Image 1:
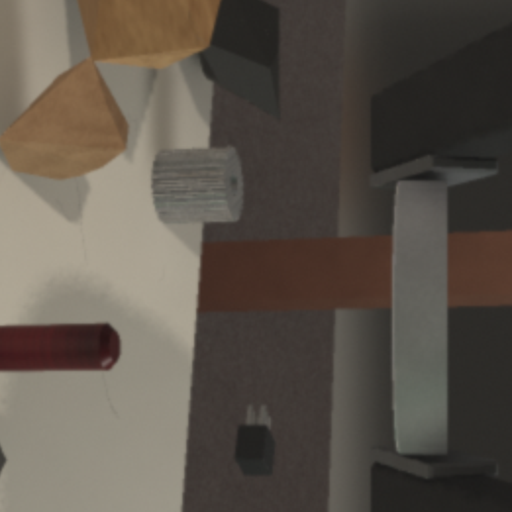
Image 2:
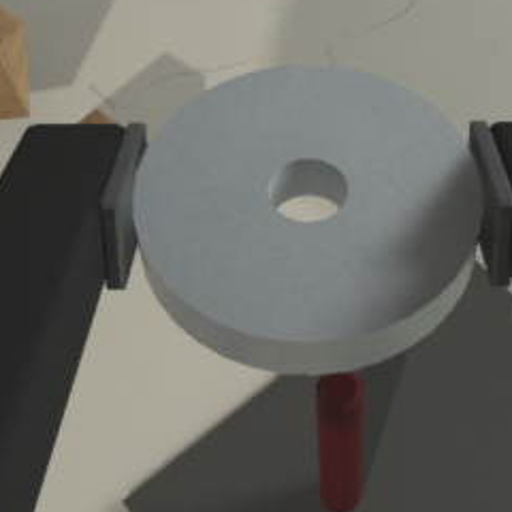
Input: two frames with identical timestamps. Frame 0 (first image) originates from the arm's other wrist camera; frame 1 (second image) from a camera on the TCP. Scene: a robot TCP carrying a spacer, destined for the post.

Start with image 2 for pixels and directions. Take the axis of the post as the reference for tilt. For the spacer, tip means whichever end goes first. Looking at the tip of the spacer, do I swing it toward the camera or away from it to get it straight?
Away
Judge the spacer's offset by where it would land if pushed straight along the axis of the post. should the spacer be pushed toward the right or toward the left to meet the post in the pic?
toward the right
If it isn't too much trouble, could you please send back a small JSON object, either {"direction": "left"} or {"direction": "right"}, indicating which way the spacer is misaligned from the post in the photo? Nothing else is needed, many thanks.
{"direction": "left"}
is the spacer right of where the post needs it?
no
